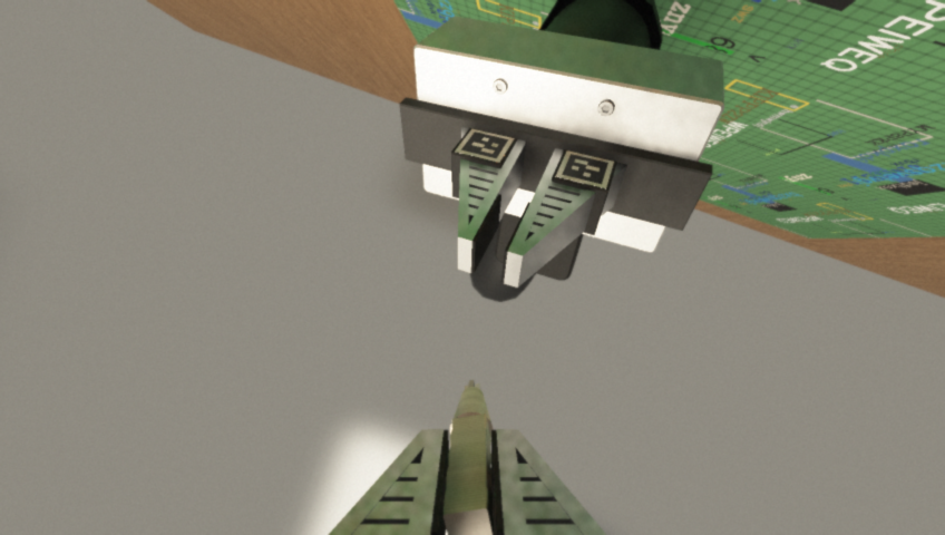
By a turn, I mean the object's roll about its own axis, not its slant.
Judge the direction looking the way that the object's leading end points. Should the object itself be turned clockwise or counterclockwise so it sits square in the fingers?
Clockwise
